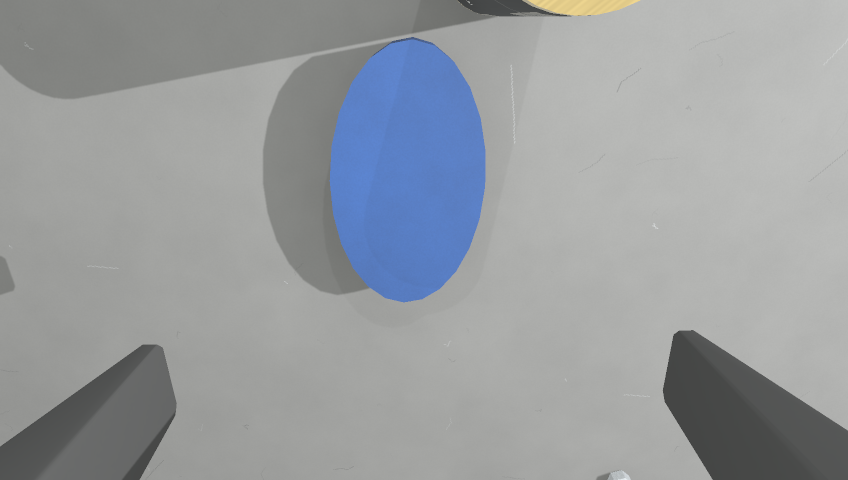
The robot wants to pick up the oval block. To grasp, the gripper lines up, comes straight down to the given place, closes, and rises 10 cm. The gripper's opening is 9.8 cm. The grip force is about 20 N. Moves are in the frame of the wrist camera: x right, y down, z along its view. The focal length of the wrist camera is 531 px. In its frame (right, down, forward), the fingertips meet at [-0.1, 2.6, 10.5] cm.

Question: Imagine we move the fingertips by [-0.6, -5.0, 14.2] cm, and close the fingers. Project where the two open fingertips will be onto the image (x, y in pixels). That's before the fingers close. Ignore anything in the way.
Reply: [304, 189] and [515, 184]

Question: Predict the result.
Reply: It's held firmly, and lifts cleanly.

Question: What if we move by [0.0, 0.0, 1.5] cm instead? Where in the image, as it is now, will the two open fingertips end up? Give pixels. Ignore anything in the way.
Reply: [201, 359] and [638, 348]

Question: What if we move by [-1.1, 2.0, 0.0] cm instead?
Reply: [113, 479] and [612, 465]

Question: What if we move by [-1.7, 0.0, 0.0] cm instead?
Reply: [85, 376] and [583, 362]

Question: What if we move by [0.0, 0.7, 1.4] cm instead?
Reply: [199, 391] and [639, 379]
